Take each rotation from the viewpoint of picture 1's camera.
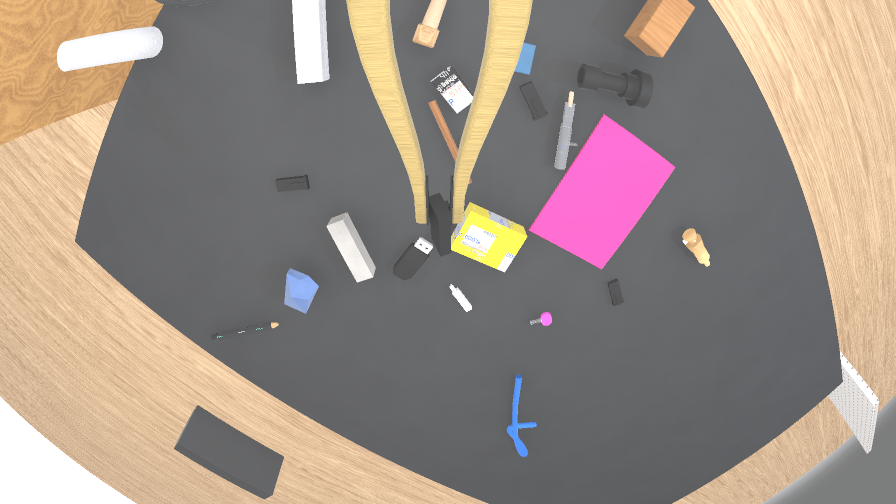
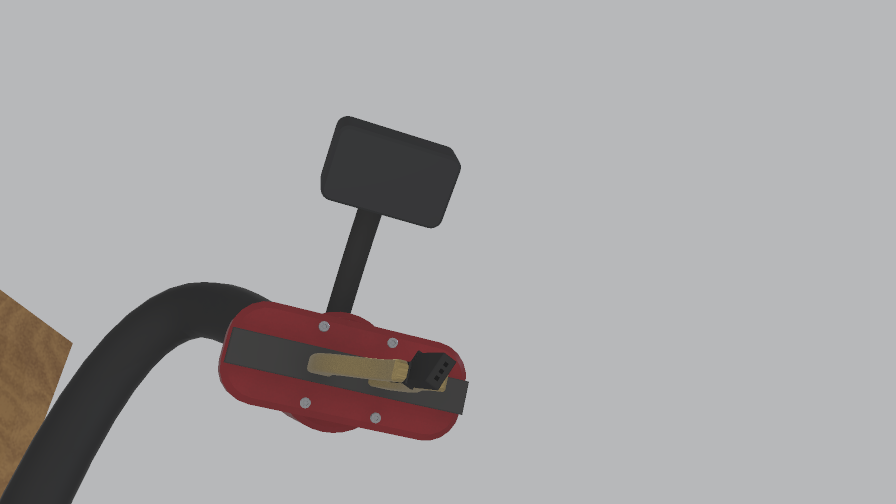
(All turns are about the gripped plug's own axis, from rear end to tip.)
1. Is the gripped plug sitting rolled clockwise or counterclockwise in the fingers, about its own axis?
counterclockwise
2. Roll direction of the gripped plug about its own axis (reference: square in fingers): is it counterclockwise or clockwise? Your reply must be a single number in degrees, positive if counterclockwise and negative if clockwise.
22
